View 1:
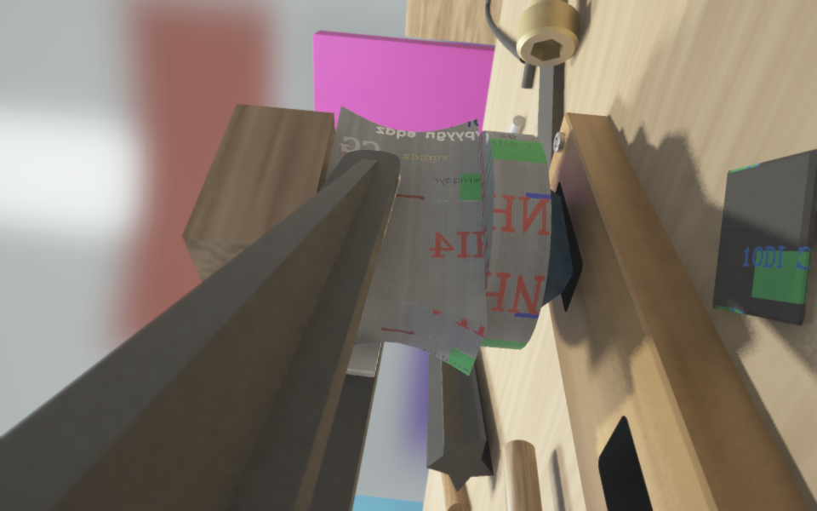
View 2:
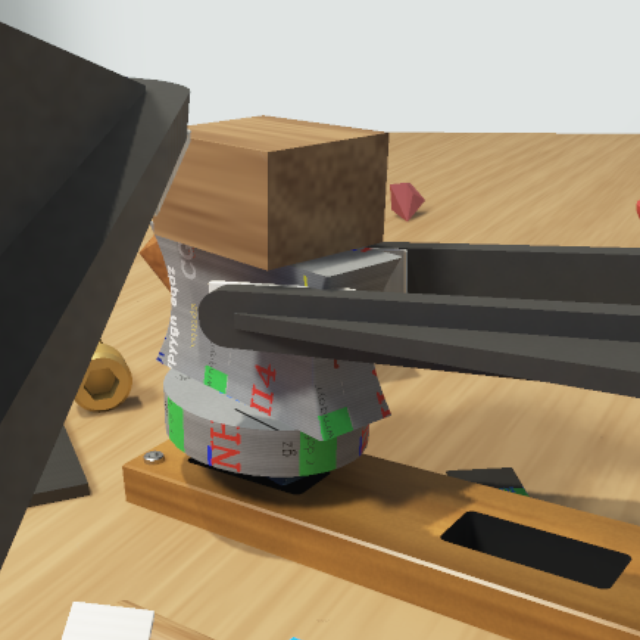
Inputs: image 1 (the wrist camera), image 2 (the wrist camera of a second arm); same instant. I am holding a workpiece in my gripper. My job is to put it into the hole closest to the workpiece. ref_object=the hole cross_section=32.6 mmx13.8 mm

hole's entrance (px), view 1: (562, 242)
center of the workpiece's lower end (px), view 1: (561, 243)
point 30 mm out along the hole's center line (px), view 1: (429, 228)
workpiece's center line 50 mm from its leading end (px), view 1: (336, 223)
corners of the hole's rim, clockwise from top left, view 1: (559, 178), (583, 265), (565, 315), (546, 225)
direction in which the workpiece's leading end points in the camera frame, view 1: [1.00, 0.09, 0.02]
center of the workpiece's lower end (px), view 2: (264, 463)
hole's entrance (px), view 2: (257, 466)
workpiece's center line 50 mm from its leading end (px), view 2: (265, 249)
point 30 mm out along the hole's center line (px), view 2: (250, 343)
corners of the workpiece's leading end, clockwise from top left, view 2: (223, 452), (248, 443), (308, 475), (282, 486)
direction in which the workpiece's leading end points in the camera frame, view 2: [0.03, 0.90, 0.43]
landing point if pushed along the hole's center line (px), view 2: (264, 466)
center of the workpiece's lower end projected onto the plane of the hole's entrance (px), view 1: (564, 243)

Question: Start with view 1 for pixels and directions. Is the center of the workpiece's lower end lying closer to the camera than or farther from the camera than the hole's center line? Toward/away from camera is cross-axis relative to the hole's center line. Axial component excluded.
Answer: closer

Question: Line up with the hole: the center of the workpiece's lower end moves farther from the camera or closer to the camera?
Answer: farther

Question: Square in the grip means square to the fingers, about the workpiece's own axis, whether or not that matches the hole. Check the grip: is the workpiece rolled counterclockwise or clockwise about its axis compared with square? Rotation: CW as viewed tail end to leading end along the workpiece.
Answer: clockwise

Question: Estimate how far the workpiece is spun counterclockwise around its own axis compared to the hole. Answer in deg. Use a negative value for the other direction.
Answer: -14

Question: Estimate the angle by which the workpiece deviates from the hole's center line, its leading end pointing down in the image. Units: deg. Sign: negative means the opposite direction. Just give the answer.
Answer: -1

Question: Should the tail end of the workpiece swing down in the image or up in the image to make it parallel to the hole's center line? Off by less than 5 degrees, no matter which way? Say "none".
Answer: none

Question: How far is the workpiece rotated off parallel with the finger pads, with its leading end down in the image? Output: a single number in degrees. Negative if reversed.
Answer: 0

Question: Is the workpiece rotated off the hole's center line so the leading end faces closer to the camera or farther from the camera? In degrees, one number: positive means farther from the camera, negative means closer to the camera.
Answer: 3

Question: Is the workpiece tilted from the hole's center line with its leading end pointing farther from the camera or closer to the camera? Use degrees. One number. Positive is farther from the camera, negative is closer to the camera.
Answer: 3

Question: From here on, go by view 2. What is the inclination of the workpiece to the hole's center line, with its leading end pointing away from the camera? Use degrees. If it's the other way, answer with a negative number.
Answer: 1
